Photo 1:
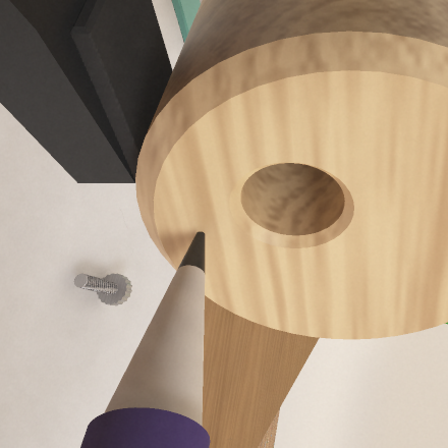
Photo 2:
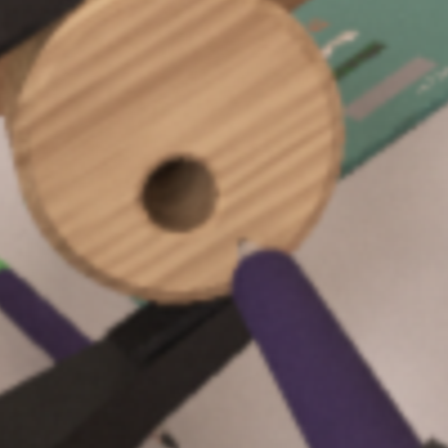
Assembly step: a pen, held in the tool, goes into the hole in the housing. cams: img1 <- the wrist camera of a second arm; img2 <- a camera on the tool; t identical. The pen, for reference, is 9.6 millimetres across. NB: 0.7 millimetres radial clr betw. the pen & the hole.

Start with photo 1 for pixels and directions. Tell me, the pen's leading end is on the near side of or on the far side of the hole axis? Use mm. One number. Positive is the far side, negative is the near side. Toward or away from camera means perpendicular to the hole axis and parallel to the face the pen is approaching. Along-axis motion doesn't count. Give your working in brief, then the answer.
Photo 1: leading end at [200, 234], hole at [292, 208]
Photo 2: leading end at [241, 241], hole at [181, 197]
Let g be the gap along the axis, d the offset away from photo 1's camera, and s the offset to the right in photo 1
s ≈ -9.0 mm
In photo 1 it looks 3.8 mm out along the axis: 0.73 g + 0.68 d + 0.07 s = 3.8
In photo 2 it looks 3.7 mm across the axis (right is positive): 0.97 d + 0.26 s = 3.7
Solving: g = 0.3 mm, d = 6.2 mm
=> 6.2

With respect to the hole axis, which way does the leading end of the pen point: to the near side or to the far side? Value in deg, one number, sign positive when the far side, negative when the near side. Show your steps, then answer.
If it were straight, the pen would be seen about 50° from end-on
It's seen about 48° from end-on
Its rear end leans 50 - 48 = 2° to the near side, so its leading end points to the far side
=> 2

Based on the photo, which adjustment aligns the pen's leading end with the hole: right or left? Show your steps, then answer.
Leading end at [200, 234], hole at [292, 208]
Gap along the axis ≈ 0.2 mm
Pushed straight in, it lands at [201, 233]
Its miss has a component of 85.1 px left
Scale that way ≈ 9.49 px/mm
Offset = 85.1 / 9.49 = 9.0 mm
=> right
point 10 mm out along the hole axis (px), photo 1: [283, 287]
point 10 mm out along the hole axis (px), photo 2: [192, 213]
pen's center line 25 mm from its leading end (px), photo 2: [271, 290]
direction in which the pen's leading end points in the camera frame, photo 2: [0.00, -0.21, 0.98]
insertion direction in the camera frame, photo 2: [-0.04, -0.21, 0.98]
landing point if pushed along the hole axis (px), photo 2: [241, 240]

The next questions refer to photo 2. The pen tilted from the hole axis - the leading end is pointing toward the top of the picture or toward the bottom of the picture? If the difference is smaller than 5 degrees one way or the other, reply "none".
none
